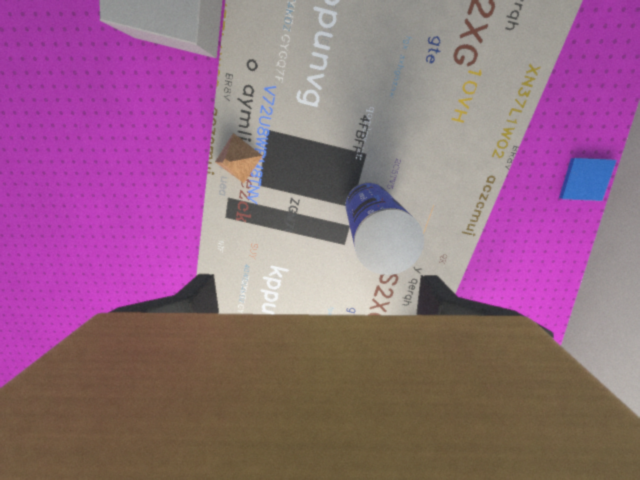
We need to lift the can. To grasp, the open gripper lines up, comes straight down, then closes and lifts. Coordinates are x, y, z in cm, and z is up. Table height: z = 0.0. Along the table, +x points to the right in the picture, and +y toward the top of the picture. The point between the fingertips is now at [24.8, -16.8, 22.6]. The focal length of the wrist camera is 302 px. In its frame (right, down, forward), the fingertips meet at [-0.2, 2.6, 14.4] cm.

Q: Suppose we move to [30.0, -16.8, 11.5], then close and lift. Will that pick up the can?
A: Yes.

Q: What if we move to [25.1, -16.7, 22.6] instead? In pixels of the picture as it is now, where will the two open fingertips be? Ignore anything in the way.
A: [221, 291] and [424, 292]

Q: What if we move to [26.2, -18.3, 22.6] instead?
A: [247, 320] and [442, 322]

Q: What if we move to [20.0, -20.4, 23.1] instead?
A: [127, 360] and [315, 362]

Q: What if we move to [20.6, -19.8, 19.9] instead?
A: [169, 313] and [328, 315]

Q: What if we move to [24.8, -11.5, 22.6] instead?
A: [202, 182] and [431, 181]

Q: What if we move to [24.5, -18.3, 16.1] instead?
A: [247, 266] and [384, 266]

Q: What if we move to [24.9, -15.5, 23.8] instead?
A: [203, 281] and [430, 282]

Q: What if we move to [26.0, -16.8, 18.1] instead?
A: [260, 257] and [416, 258]
